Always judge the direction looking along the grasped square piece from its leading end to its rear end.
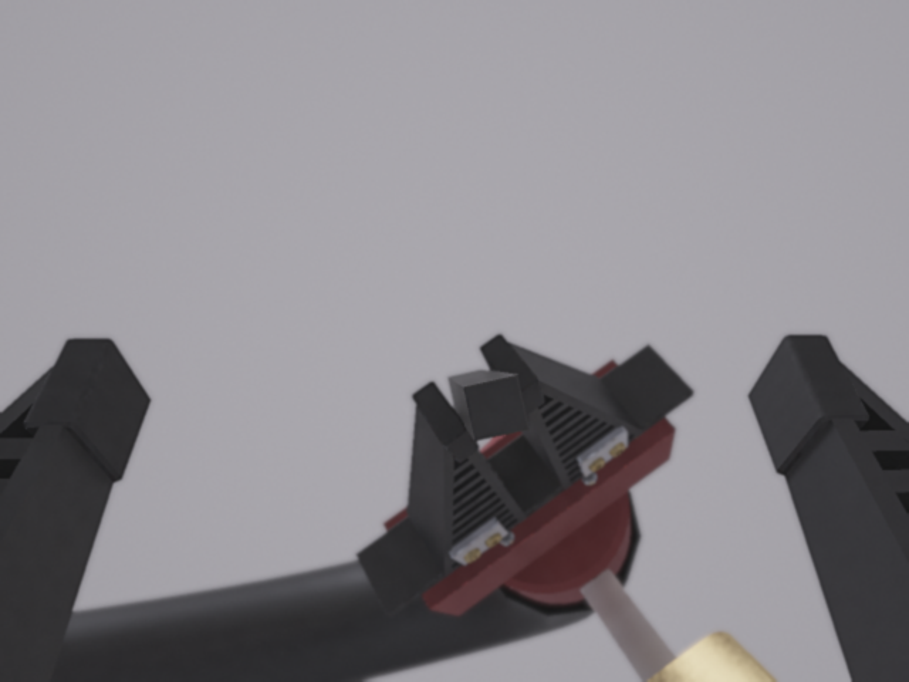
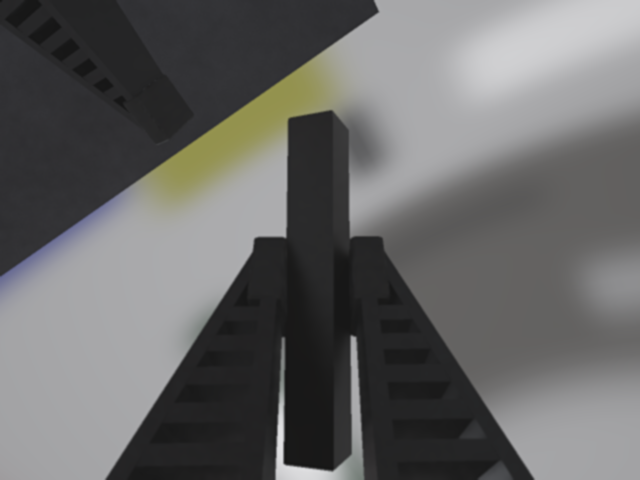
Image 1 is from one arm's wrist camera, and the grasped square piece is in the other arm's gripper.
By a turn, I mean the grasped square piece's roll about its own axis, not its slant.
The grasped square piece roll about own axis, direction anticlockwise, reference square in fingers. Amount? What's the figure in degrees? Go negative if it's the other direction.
-23
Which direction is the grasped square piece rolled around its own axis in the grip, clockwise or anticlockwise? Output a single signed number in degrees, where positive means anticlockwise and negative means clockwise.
-23
